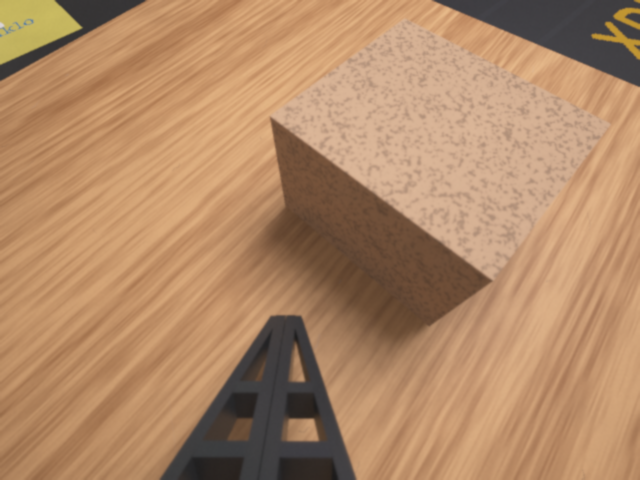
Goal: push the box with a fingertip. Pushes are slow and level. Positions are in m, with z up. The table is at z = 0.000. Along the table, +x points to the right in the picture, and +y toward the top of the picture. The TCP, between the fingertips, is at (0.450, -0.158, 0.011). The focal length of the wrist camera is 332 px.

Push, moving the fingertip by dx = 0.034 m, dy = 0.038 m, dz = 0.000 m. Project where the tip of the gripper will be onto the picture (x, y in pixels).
(389, 211)

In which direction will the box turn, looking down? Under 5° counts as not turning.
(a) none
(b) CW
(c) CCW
a

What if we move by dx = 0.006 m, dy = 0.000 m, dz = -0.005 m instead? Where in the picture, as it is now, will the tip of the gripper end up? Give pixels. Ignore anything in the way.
(306, 324)

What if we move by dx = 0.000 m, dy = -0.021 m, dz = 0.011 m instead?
(278, 400)
